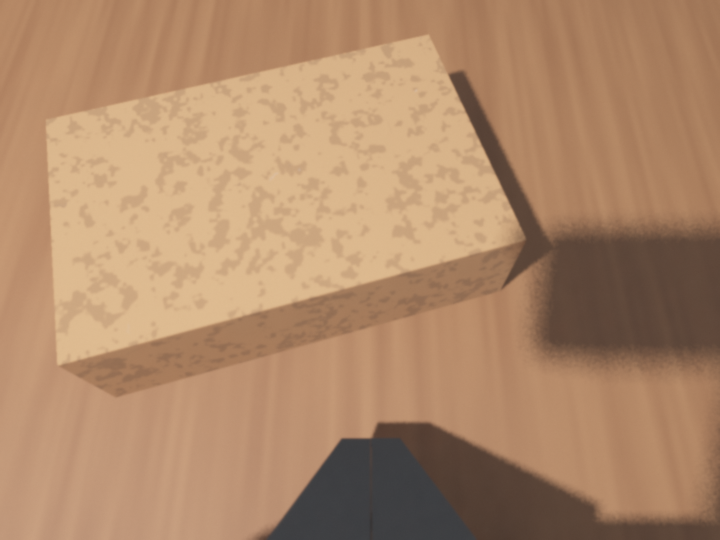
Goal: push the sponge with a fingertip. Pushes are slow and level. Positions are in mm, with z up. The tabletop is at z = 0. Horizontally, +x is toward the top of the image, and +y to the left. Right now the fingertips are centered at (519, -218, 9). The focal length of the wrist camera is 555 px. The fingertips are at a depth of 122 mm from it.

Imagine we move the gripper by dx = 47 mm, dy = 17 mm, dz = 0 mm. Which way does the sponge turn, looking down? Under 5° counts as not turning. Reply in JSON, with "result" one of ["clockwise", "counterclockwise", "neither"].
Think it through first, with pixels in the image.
The push goes from (370, 462) to (302, 271).
In the image, it goes mostly up.
The center of mass is at (279, 208). Projected to the push's height, it's at (281, 218).
The push's line passes through the center of mass.
Pushing up, through the center of mass, slides it with almost no turn.
Answer: {"result": "neither"}
